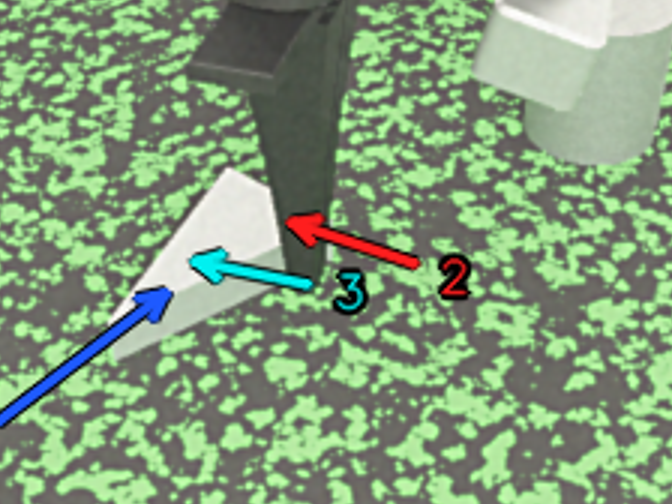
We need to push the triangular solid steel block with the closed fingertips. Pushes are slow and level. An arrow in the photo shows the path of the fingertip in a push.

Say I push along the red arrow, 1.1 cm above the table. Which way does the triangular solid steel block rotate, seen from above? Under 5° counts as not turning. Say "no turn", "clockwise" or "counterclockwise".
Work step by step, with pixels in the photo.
The push goes from [414, 263] to [292, 222].
In the photo, it goes mostly left.
The center of mass is at [227, 252]. Projected to the push's height, it's at [227, 247].
The push's line passes above the center of mass.
Pushing left, above the center of mass, turns it counterclockwise.
Answer: counterclockwise
